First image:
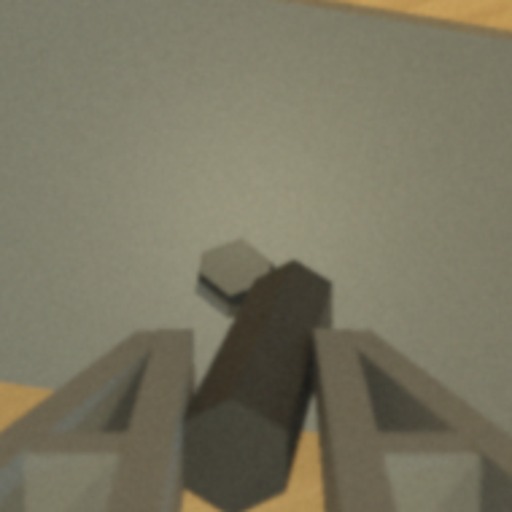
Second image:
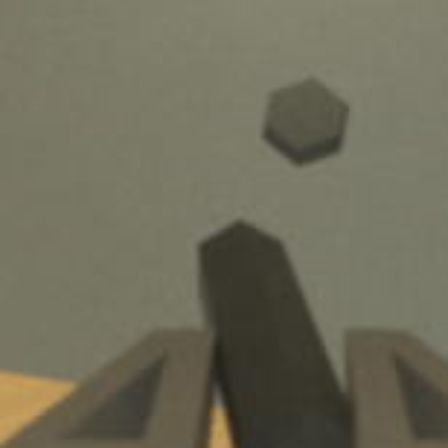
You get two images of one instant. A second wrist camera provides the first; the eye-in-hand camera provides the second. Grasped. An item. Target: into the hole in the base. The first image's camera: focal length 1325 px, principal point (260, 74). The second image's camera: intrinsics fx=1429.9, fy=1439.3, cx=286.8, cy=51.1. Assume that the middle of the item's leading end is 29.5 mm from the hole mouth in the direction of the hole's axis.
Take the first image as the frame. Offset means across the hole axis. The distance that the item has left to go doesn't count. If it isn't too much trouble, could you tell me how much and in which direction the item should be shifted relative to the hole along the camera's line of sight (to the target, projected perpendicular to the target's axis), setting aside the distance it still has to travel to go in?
7.1 mm away from the camera
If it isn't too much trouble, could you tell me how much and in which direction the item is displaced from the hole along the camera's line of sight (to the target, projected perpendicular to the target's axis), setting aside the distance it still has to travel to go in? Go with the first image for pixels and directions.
7.1 mm toward the camera
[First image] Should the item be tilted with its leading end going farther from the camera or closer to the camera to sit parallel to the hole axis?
Closer
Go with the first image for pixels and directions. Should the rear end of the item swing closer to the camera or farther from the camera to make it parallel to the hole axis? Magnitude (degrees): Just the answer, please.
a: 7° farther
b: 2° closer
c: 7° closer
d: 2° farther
d
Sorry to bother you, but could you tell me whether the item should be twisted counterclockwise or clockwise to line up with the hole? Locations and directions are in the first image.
Clockwise
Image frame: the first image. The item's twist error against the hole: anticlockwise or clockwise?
The twist error is anticlockwise.
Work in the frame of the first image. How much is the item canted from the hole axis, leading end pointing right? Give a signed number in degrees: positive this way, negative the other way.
8
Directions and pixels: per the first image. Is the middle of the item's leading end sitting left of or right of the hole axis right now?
Right
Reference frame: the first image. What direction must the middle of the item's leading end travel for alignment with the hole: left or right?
Left
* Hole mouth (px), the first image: (234, 278)
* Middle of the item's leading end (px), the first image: (293, 302)
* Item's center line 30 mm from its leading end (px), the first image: (249, 413)
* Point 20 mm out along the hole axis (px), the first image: (231, 336)
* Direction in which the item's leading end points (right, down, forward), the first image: [0.14, -0.12, 0.98]
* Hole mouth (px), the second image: (305, 122)
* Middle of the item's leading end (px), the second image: (239, 266)
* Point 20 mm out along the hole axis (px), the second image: (308, 165)
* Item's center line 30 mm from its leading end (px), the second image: (283, 410)
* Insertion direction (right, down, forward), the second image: [0.00, -0.16, 0.99]
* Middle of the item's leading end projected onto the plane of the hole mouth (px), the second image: (248, 184)
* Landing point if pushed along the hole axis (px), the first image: (287, 222)
